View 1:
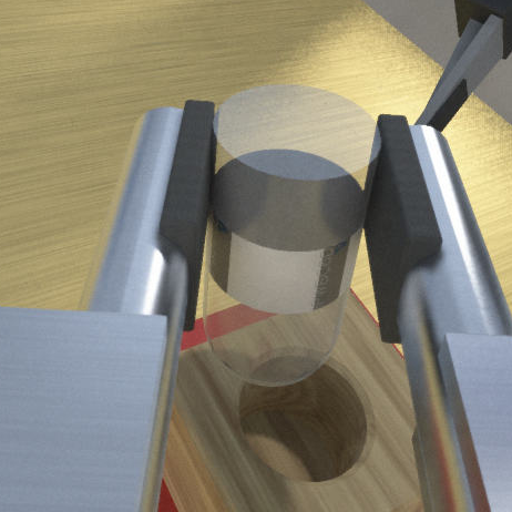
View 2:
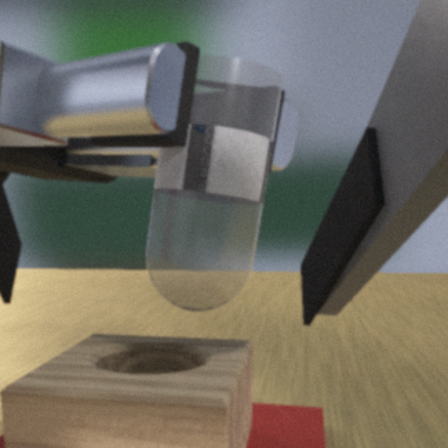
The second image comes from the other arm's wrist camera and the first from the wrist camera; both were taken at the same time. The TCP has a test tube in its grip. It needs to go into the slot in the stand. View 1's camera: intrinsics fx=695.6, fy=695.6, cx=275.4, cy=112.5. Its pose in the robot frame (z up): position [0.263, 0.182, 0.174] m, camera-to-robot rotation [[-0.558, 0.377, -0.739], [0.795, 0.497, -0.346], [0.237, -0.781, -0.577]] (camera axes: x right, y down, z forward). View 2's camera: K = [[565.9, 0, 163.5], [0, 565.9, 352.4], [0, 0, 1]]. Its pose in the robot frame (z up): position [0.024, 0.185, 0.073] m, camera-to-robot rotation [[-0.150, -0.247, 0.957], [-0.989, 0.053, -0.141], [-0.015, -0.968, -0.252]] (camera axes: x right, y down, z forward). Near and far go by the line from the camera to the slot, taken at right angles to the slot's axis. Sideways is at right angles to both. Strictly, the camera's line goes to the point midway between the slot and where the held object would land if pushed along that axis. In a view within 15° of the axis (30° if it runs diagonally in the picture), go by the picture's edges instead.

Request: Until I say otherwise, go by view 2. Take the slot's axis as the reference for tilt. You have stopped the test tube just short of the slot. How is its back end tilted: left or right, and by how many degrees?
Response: Right, 8.5°

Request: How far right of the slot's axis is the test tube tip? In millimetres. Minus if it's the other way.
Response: 11.2

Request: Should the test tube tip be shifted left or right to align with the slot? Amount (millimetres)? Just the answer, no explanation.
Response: Left, 11.2 mm

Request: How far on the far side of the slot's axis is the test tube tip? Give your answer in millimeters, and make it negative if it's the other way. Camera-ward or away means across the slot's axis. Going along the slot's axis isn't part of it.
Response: 5.2

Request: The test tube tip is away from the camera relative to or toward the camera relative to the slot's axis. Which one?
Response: Away

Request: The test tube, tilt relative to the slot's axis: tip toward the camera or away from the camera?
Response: Toward

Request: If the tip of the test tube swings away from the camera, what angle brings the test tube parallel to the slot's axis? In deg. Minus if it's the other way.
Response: 3.1
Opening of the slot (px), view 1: (305, 410)
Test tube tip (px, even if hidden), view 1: (266, 356)
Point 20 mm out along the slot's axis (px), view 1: (330, 358)
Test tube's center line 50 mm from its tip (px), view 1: (291, 172)
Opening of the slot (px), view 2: (150, 356)
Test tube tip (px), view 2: (191, 309)
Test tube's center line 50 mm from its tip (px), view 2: (220, 115)
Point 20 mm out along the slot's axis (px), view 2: (149, 282)
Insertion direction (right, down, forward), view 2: [0.02, 0.97, 0.25]
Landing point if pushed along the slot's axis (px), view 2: (192, 351)
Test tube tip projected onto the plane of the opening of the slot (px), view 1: (254, 386)
